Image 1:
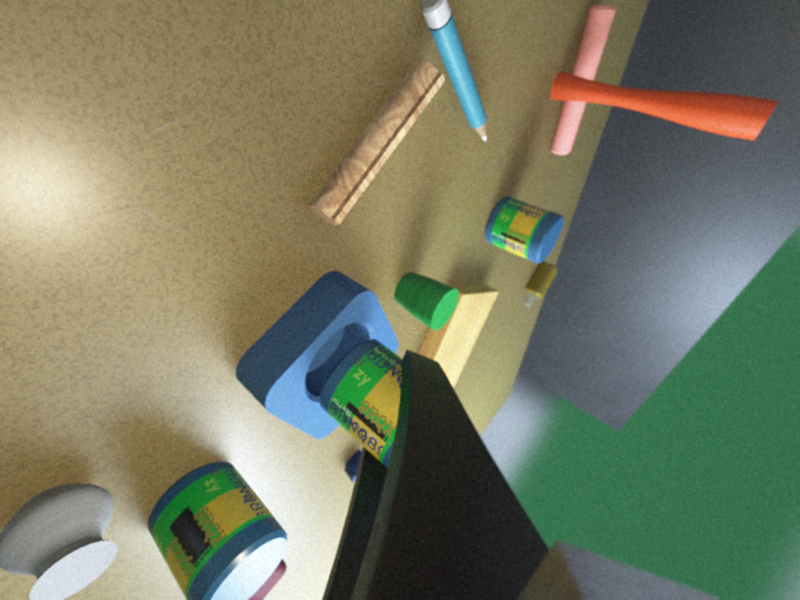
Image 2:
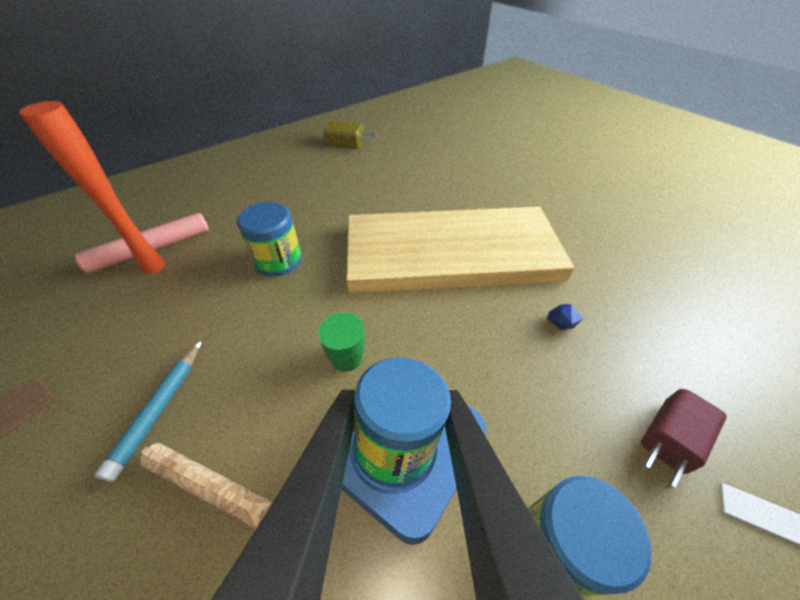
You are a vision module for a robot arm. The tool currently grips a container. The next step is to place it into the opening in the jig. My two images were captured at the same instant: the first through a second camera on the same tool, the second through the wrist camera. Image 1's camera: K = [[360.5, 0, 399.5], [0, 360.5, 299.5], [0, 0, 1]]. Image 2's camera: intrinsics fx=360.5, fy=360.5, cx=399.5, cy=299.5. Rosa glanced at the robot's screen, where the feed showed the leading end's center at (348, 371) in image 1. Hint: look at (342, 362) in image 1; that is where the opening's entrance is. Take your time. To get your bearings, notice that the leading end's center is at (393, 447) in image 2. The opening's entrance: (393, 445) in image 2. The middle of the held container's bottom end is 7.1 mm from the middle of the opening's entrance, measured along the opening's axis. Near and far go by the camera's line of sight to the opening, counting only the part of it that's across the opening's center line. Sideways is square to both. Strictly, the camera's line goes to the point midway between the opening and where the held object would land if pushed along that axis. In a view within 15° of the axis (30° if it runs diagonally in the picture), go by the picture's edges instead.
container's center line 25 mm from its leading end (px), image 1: (389, 405)
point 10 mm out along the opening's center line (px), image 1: (357, 373)
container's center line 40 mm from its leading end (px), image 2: (401, 402)
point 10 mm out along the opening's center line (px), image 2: (393, 438)
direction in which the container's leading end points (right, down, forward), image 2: [-0.10, 0.74, 0.67]
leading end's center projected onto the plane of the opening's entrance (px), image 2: (393, 451)
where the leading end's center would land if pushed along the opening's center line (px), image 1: (338, 363)
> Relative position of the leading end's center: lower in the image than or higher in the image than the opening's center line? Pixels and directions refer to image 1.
lower
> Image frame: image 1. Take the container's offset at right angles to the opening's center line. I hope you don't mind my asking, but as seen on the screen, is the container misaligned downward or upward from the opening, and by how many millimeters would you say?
Downward, 1.6 mm
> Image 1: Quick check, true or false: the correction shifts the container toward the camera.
False
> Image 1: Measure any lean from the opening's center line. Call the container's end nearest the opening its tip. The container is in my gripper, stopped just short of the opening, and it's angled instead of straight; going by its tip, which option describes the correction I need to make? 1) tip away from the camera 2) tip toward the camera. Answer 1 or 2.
1
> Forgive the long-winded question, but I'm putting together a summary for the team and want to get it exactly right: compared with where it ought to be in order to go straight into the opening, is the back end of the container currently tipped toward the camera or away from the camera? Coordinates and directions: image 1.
Away
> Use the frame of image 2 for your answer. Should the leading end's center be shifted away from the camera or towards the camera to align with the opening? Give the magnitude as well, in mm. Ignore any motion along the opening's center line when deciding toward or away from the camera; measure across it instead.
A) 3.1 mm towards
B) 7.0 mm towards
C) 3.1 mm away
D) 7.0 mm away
C
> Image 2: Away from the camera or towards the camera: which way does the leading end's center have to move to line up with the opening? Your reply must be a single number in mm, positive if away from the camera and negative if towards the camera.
+3.1
